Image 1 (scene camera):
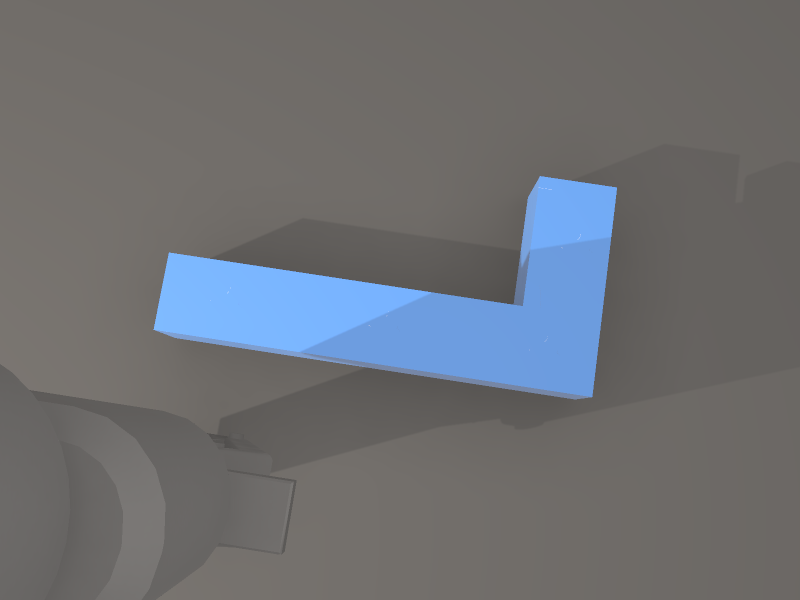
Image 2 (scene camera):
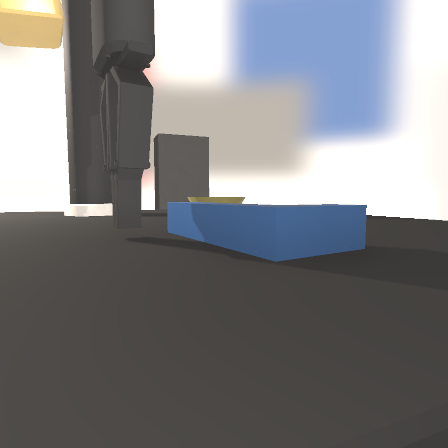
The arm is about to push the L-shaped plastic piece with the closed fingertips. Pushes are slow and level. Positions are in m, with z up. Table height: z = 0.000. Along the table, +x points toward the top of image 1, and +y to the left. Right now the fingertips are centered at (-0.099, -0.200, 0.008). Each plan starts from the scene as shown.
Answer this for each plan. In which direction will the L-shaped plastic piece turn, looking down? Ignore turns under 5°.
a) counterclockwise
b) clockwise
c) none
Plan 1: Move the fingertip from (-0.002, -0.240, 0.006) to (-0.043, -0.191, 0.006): a
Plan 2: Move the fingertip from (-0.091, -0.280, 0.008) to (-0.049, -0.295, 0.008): a
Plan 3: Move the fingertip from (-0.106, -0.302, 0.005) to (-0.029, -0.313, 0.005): a
